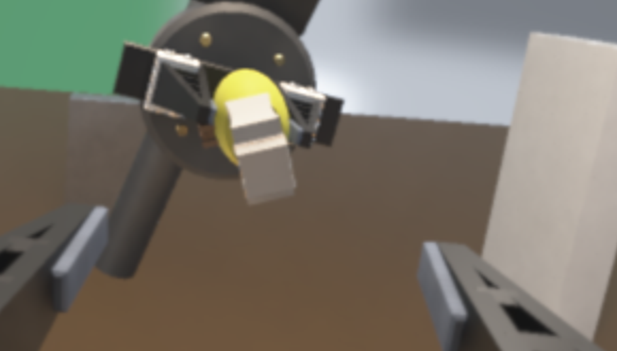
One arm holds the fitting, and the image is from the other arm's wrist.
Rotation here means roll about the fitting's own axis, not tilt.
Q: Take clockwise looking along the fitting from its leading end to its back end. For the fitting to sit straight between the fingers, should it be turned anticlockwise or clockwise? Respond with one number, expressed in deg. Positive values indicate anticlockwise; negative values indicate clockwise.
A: -28

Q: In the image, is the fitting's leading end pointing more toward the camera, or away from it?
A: Toward

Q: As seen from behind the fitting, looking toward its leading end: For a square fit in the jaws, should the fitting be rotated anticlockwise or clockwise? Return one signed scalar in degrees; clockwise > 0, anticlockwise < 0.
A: -28
